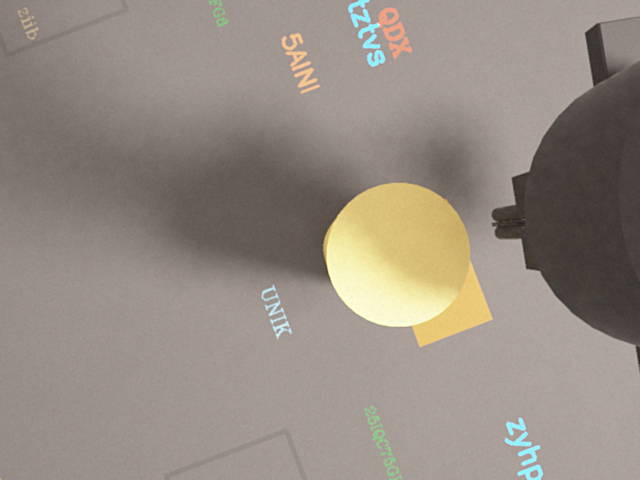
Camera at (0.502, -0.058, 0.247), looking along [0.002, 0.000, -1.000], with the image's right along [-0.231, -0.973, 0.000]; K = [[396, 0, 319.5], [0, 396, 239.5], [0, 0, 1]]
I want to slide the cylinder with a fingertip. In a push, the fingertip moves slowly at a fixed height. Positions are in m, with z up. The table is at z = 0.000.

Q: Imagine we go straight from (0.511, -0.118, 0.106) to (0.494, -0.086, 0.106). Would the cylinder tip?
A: Yes
